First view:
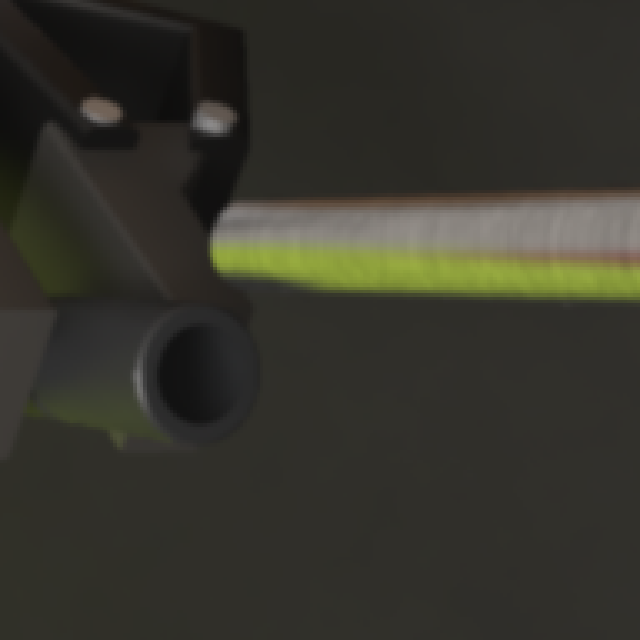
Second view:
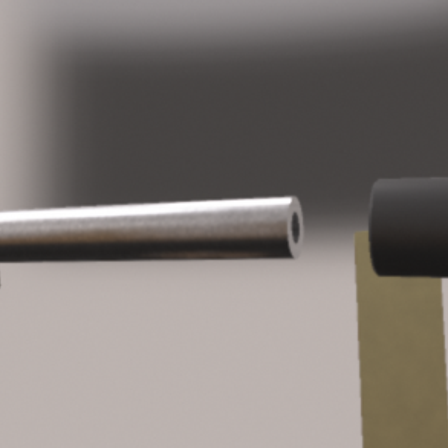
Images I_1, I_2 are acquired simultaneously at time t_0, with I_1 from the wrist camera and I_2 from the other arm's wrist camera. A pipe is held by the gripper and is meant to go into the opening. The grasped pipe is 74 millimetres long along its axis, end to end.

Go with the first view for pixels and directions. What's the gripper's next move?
Move the pipe 11.6 mm down in the image and 0.8 mm away from the camera. Then guide it straight in.
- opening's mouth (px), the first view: (201, 374)
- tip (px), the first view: (250, 245)
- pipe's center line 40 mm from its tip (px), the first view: (607, 245)
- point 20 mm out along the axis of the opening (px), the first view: (334, 390)
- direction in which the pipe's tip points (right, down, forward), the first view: [-0.38, -0.01, 0.93]
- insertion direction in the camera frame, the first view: [-0.35, 0.00, 0.94]
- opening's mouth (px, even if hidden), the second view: (376, 227)
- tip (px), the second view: (295, 227)
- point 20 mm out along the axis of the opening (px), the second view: (232, 227)
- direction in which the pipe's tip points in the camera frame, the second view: [0.89, -0.03, -0.45]
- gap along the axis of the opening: 7.9 mm
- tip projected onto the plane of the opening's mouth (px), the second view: (360, 227)
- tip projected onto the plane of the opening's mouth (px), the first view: (200, 245)
